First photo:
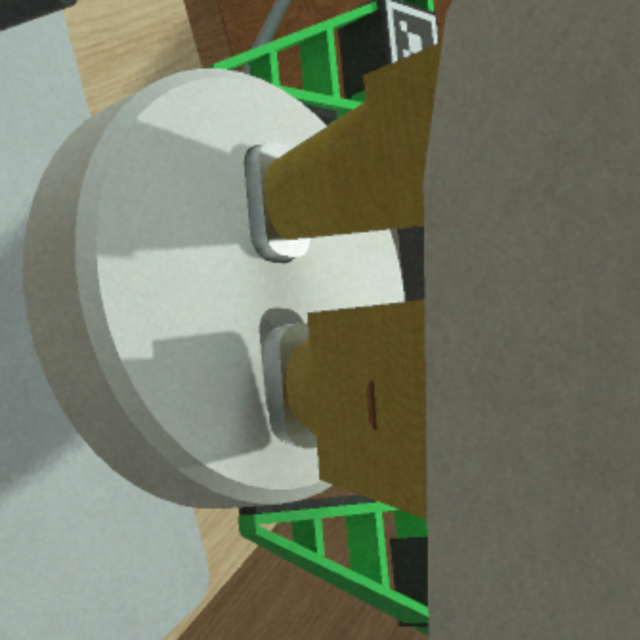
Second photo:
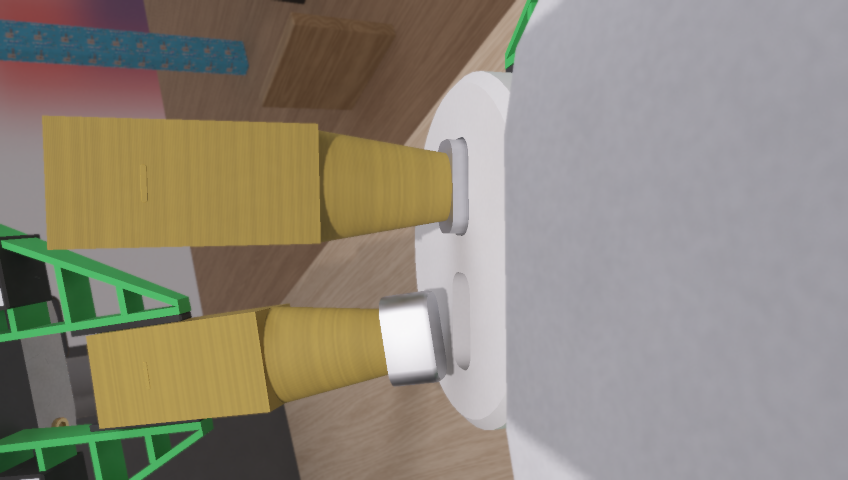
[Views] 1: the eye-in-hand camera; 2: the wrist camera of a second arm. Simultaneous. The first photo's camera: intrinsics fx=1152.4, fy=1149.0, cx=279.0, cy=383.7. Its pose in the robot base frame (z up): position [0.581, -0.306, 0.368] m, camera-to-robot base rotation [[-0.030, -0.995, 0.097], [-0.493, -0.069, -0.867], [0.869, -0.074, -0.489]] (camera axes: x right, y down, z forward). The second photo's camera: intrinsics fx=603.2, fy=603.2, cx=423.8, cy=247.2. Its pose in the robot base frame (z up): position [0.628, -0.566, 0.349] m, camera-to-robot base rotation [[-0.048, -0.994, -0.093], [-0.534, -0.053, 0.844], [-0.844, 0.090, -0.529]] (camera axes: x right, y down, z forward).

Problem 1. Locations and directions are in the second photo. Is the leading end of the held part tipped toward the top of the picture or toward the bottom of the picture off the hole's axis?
Up
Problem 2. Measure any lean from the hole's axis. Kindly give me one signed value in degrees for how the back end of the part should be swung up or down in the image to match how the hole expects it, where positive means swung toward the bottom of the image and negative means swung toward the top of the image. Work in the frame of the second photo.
-3°
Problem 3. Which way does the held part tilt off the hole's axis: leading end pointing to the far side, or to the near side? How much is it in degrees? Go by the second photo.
30 degrees to the near side
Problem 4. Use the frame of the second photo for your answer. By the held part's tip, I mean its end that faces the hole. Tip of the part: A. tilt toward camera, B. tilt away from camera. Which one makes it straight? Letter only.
B
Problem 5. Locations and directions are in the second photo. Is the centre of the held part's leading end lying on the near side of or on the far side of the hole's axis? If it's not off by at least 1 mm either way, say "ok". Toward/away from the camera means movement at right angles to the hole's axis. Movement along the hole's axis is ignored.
Far side
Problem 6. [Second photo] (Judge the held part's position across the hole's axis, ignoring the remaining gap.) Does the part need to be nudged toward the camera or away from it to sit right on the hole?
Toward it
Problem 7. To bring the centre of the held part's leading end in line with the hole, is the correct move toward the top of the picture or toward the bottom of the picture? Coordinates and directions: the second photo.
Up
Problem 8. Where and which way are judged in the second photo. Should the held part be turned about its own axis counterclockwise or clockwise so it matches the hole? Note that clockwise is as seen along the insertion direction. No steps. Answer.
Clockwise
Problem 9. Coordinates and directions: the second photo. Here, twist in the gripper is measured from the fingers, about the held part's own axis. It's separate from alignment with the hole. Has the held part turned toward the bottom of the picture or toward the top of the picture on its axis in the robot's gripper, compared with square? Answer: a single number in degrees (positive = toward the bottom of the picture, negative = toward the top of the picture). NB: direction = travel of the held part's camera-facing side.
-3
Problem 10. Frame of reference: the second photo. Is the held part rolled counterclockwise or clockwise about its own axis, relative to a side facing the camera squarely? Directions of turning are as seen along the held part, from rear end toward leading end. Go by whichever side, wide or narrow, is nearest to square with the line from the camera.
Clockwise
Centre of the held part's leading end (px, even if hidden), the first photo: [295, 383]
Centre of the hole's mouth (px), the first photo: [287, 367]
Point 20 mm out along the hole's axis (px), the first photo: [380, 348]
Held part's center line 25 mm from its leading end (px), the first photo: [346, 388]
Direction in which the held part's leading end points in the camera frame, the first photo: [-0.26, -0.03, 0.97]
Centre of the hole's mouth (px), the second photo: [461, 320]
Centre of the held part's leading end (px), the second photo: [437, 335]
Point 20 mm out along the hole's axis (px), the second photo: [363, 326]
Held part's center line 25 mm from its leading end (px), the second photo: [325, 348]
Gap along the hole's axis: 4.3 mm
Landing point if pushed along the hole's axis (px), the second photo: [457, 333]
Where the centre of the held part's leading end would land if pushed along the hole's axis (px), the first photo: [276, 386]
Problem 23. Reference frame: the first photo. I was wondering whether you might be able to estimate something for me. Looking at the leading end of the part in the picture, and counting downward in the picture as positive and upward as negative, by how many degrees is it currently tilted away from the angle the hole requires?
-4°
